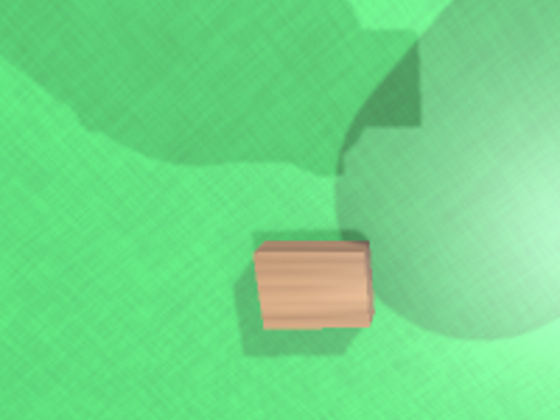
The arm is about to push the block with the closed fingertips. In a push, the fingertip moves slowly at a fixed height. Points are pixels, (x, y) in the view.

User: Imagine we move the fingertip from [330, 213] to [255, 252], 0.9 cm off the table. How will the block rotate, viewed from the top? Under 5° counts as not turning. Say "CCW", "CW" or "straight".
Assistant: CCW
